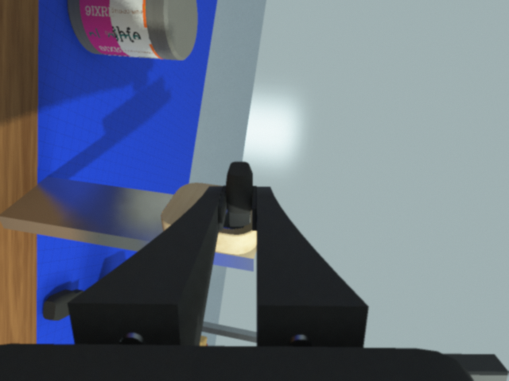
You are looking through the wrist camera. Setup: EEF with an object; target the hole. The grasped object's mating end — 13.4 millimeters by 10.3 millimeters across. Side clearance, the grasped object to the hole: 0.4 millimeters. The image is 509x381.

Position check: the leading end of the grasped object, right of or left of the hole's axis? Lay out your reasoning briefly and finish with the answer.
Tip at [240, 218], hole at [234, 219]
Gap along the axis ≈ 1.3 mm
Pushed straight in, it lands at [240, 220]
Its miss has a component of 6.2 px right
Scale that way ≈ 1.89 px/mm
Offset = 6.2 / 1.89 = 3.3 mm
=> Right
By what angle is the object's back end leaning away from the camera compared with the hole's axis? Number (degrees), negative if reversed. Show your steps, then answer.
Tip at [240, 218]
30 mm back along its center line: [239, 170]
If it were straight, that would be at [239, 170]
The difference has a component of 0.0 px farther from the camera
At about 1.08 px/mm, that's 0.0 / 1.08 = 0.0 mm
Its back end leans asin(0.0 / 30) = 0° that way
=> 0
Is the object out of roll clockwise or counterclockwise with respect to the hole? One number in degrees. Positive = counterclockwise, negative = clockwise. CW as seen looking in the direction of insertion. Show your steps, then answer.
Across its tip, its midline runs from [230, 218] to [249, 218]
Matched to the hole, that would run from [230, 217] to [249, 220]
So it's rolled about 12° counterclockwise
=> 12
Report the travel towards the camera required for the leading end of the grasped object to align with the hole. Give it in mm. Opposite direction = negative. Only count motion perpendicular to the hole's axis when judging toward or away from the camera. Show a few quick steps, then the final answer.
Tip at [240, 218], hole at [234, 219]
Gap along the axis ≈ 1.3 mm
Pushed straight in, it lands at [240, 220]
Its miss has a component of 1.0 px closer to the camera
Scale that way ≈ 1.18 px/mm
Offset = 1.0 / 1.18 = 0.8 mm
=> -0.8
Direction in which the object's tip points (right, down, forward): [-0.01, 0.83, 0.57]
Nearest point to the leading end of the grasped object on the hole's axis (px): [233, 217]
